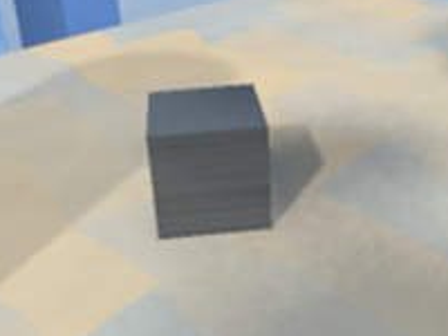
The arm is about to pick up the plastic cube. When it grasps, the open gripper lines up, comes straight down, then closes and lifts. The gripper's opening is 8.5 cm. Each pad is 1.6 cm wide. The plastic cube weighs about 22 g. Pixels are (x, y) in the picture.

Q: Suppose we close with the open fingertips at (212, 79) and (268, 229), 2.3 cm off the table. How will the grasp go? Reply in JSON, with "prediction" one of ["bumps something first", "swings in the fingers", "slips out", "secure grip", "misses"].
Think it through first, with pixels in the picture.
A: Way in: clear.
The fingers overlap it by 0.6 cm from their tips.
Width at the pads: 2.9 cm
Once gripped, the pads press on it head-on.
Weight: about 22 g
Center of mass: (208, 158), 0.7 cm horizontally from the middle of where it's gripped
The pads can hold that.
Answer: {"prediction": "secure grip"}
